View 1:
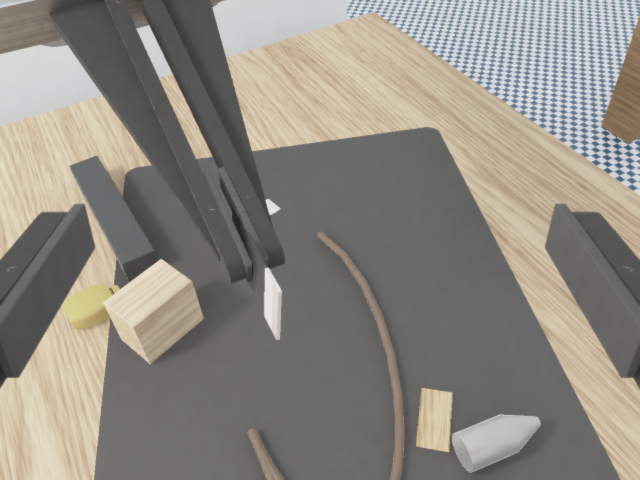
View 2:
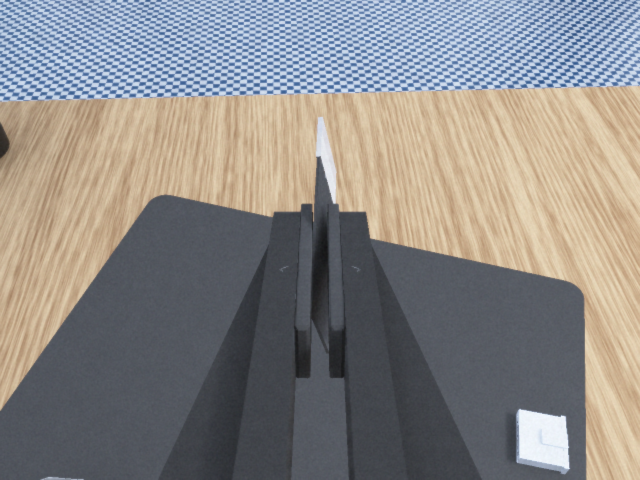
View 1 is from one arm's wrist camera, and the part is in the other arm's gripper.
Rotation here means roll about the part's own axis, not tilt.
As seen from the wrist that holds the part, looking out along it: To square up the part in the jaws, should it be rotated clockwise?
Yes

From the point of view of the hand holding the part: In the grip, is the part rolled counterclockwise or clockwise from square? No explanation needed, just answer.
Counterclockwise

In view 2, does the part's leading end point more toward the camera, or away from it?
Away
